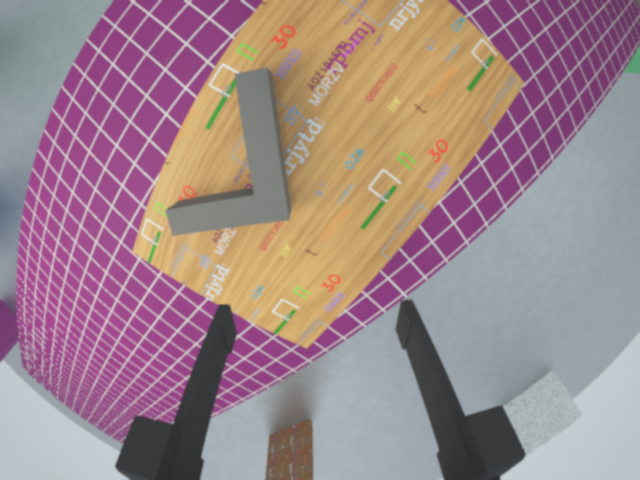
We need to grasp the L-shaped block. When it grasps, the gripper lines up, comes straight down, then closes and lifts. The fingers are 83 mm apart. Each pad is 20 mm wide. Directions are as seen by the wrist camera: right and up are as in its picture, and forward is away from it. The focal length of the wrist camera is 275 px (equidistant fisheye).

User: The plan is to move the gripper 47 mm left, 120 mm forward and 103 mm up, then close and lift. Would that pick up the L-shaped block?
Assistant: Yes

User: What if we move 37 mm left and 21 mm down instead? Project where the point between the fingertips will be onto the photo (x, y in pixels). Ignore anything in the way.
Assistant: (246, 355)

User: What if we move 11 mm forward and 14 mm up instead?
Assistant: (316, 287)

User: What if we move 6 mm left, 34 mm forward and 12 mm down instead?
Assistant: (306, 322)
